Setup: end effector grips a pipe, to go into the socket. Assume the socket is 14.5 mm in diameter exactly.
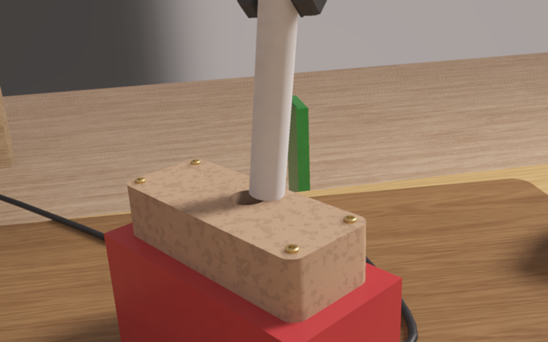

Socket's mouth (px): (248, 197)
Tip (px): (266, 192)
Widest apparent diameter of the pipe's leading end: 36 px
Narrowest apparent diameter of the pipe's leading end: 16 px
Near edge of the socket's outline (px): (248, 205)
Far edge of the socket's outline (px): (247, 190)
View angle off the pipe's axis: 63.1°
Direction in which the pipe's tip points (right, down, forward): [-0.06, 0.91, 0.42]
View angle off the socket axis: 66.6°

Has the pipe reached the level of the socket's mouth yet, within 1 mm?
Yes
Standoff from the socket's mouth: 1 mm
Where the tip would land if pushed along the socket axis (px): (266, 194)

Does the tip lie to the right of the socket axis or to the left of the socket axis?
Right

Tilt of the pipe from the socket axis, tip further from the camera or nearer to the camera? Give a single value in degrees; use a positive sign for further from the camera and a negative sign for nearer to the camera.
4.0

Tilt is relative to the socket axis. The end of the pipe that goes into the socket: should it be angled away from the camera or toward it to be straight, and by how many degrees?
Toward the camera, 4.0°

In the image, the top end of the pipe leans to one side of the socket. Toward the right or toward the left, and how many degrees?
Toward the right, 5.7°

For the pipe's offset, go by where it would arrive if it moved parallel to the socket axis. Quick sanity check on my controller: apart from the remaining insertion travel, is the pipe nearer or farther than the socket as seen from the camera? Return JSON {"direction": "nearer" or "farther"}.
{"direction": "farther"}

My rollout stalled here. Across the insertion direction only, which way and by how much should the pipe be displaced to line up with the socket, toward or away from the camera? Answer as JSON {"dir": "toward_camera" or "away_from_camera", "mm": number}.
{"dir": "toward_camera", "mm": 2}
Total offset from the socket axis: 7 mm
